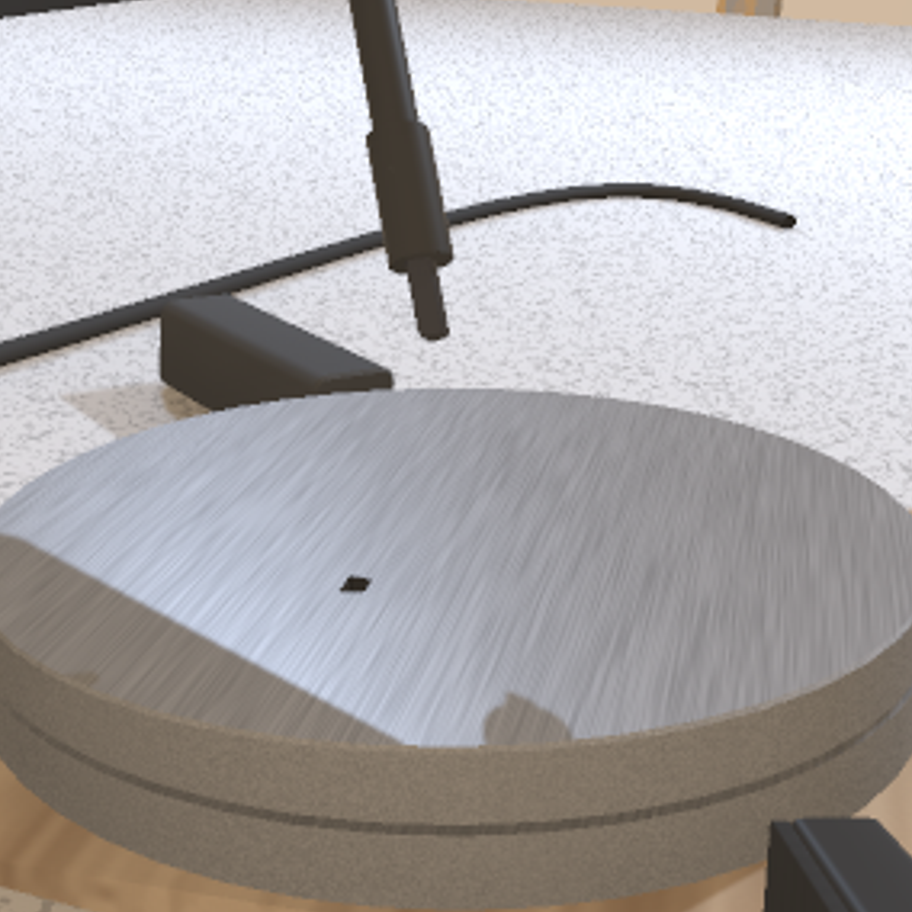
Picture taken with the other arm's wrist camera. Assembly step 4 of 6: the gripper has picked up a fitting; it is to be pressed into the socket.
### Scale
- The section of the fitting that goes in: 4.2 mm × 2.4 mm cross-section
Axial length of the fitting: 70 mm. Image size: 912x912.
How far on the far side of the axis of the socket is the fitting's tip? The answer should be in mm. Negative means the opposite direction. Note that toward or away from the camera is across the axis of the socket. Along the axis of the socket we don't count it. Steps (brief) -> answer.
Tip at (435, 337), socket at (356, 584)
Gap along the axis ≈ 25.4 mm
Pushed straight in, it lands at (441, 574)
Its miss has a component of 9.3 px to the far side
Scale that way ≈ 3.85 px/mm
Offset = 9.3 / 3.85 = 2.4 mm
Answer: 2.4
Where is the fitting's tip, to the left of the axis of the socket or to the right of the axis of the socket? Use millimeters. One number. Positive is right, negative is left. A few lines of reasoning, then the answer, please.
Tip at (435, 337), socket at (356, 584)
Gap along the axis ≈ 25.4 mm
Pushed straight in, it lands at (441, 574)
Its miss has a component of 85.2 px right
Scale that way ≈ 9.72 px/mm
Offset = 85.2 / 9.72 = 8.8 mm
Answer: 8.8
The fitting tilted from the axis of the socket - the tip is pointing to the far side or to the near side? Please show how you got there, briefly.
If it were straight, the fitting would be seen about 75° from end-on
It's seen about 104° from end-on
Its back end leans 104 - 75 = 29° to the far side, so its tip points to the near side
Answer: near side
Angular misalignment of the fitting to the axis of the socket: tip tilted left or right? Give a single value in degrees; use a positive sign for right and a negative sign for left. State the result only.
8
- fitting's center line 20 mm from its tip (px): (401, 153)
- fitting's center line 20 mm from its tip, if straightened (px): (430, 138)
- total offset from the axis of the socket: 9.1 mm
